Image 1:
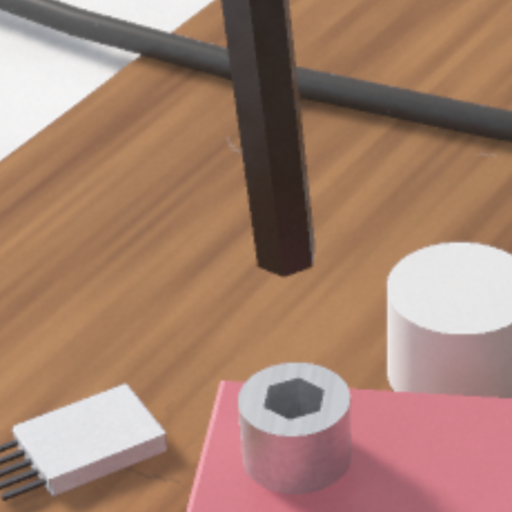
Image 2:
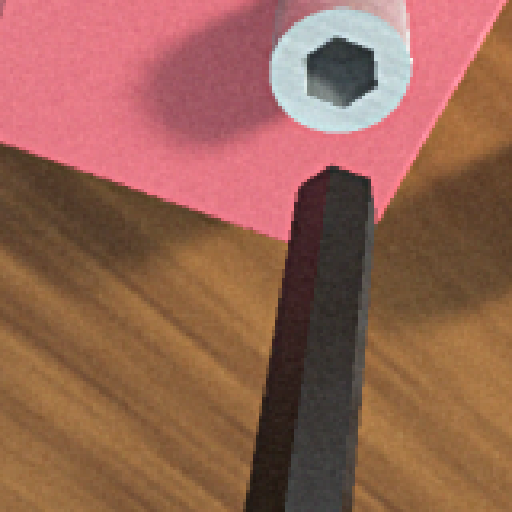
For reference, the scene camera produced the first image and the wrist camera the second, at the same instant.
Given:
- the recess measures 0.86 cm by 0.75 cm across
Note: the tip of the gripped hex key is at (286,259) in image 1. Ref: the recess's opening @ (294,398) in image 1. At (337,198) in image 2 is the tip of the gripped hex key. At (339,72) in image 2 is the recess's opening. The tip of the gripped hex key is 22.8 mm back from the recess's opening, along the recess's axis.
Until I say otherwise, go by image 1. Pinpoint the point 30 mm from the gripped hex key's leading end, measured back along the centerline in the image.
(262,56)

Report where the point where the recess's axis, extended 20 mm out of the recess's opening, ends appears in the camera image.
(287,276)

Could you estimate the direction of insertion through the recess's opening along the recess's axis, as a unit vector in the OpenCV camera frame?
[-0.02, 0.74, 0.67]

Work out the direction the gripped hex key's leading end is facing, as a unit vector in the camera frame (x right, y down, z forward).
[0.02, 0.69, 0.72]

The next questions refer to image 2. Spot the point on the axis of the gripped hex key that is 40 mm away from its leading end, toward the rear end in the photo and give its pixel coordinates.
(301,489)

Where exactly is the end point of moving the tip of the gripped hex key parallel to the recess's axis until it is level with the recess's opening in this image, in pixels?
(338,72)

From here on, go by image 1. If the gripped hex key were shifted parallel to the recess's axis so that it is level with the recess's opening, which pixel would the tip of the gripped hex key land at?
(294,399)

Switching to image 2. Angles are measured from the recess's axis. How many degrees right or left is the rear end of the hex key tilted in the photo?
3° left.

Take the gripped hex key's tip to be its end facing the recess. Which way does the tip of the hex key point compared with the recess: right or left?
Right

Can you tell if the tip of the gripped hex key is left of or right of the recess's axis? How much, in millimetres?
0 mm

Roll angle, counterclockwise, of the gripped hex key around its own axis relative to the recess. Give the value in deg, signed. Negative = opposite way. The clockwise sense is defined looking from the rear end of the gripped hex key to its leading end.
+3

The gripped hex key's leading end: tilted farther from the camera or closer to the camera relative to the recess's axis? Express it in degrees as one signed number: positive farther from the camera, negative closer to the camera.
+4

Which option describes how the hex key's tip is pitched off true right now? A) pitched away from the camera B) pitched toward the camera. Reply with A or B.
A

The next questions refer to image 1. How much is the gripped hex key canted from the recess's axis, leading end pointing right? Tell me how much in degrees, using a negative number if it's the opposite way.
+3

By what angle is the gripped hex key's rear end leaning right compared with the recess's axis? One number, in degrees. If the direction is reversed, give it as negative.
-3
